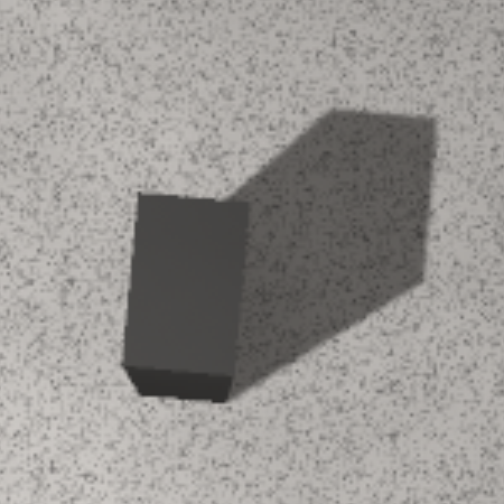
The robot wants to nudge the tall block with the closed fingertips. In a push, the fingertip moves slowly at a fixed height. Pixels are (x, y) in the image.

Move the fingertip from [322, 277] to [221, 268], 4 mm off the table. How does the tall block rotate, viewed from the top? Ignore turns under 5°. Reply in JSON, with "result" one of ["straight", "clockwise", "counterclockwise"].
{"result": "counterclockwise"}
